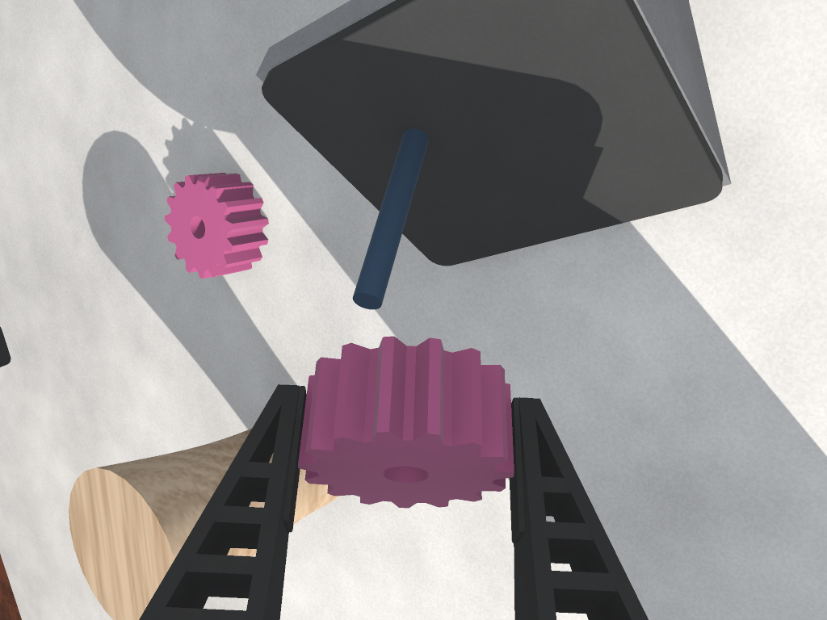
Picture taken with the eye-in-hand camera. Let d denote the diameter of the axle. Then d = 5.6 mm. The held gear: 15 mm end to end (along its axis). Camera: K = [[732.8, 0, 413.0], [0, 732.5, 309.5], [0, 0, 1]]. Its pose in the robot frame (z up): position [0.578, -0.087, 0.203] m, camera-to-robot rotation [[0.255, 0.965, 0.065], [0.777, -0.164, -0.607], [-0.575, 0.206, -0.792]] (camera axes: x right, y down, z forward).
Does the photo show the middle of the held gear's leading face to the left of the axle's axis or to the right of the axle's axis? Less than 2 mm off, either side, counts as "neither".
right
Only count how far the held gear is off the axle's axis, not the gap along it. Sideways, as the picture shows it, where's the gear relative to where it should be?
Too far right
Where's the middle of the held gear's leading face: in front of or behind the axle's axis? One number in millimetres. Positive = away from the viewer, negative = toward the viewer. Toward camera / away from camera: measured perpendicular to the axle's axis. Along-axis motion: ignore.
-7.4
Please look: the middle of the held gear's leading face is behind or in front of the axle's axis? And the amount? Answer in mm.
7.4 mm in front
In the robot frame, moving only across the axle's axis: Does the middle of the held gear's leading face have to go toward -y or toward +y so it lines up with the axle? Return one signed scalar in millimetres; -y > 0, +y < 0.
+13.0
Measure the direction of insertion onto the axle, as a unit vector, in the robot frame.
[-0.72, 0.00, -0.69]
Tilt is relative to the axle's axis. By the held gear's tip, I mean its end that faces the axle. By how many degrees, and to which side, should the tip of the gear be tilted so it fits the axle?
10° to the right
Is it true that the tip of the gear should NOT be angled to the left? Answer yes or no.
yes
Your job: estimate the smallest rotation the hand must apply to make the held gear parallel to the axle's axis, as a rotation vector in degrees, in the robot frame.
[7, -5, -7]
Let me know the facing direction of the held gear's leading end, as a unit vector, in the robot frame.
[-0.77, -0.16, -0.62]
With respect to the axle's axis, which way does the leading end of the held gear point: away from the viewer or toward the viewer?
away
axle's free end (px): (367,301)
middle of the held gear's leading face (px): (409,387)
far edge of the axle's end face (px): (365,308)
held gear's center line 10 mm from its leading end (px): (407,444)
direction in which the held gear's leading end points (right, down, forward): [0.03, -0.84, 0.54]
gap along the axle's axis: 17.9 mm
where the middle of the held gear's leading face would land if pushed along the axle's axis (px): (431,297)
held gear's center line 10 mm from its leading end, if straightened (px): (395,443)
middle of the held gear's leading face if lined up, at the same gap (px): (341,387)
